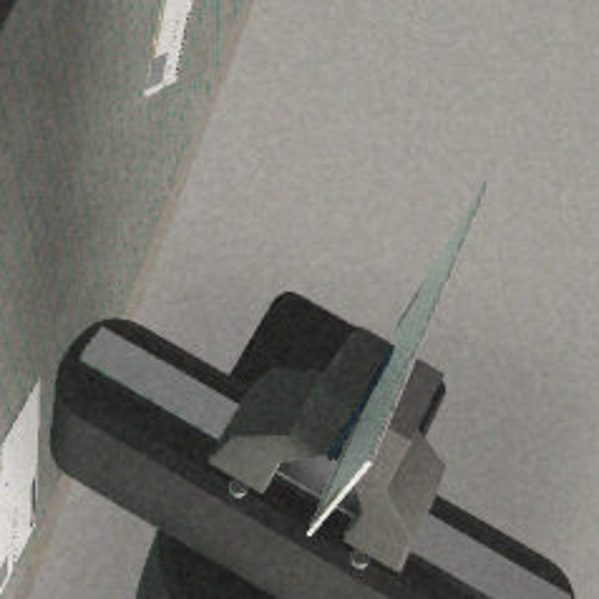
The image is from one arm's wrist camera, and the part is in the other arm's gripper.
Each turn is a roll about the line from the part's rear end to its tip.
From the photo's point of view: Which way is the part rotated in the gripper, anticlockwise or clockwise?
Anticlockwise
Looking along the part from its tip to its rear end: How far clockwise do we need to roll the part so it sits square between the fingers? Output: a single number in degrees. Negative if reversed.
4.8
